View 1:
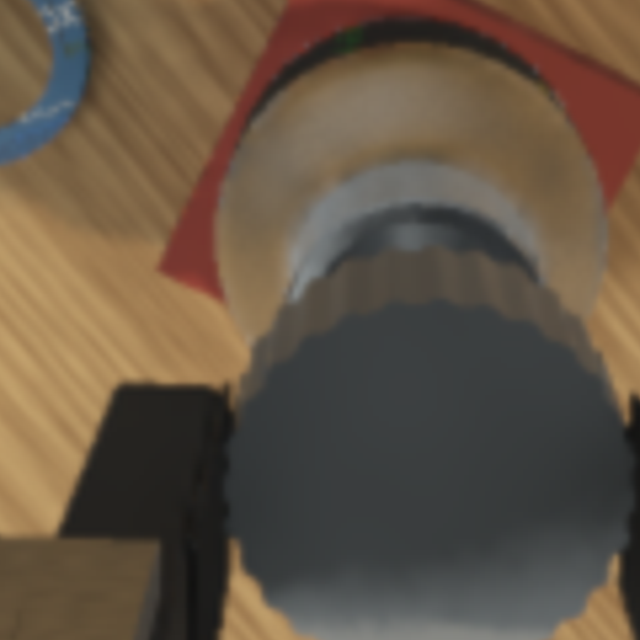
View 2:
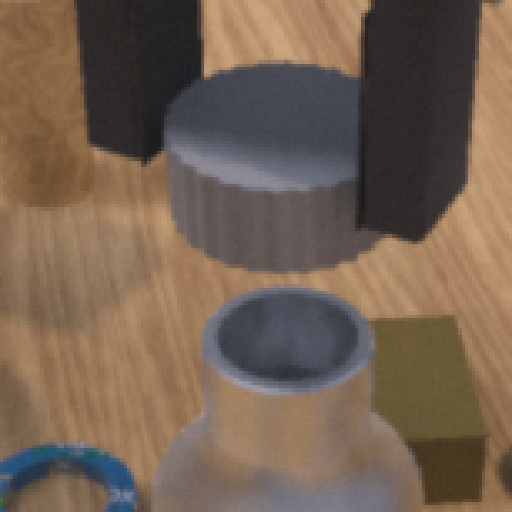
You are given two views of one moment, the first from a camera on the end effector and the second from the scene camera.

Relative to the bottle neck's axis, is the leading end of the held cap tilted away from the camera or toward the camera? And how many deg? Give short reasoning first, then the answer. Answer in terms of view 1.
If it were straight, the held cap would be seen about 21° from end-on
It's seen about 23° from end-on
Its tail end leans 23 - 21 = 2° away from the camera, so its leading end points toward the camera
Answer: Toward, 2°
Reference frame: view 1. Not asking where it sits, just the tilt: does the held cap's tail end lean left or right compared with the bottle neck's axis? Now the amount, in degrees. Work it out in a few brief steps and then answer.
Leading end at (424, 427)
10 mm back along its center line: (427, 467)
If it were straight, that would be at (427, 464)
The difference has a component of 0.1 px right
At about 10.47 px/mm, that's 0.1 / 10.47 = 0.0 mm
Its tail end leans asin(0.0 / 10) = 0° that way
Answer: 0°
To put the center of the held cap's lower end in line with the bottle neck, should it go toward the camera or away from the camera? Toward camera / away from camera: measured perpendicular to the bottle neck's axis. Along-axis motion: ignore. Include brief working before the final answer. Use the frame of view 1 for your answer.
View 1: leading end at (424, 427), bottle neck at (418, 331)
View 2: leading end at (284, 204), bottle neck at (287, 335)
Let g be the gap along the axis, d the offset away from view 1's camera, and s the offset to the right in view 1
s ≈ -0.1 mm
In view 1 it looks 9.8 mm out along the axis: 0.3 g + 0.95 d = 9.8
In view 2 it looks 22.3 mm out along the axis: 0.78 g - 0.58 d - 0.23 s = 22.3
Solving: g = 29.3 mm, d = 1.1 mm
Answer: Toward
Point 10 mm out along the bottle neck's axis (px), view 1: (420, 358)
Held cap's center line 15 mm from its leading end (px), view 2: (283, 130)
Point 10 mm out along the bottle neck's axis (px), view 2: (287, 292)
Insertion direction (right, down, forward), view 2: [-0.08, 0.76, 0.65]
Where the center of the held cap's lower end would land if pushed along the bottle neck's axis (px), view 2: (285, 339)
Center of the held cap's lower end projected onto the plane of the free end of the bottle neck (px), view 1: (418, 339)
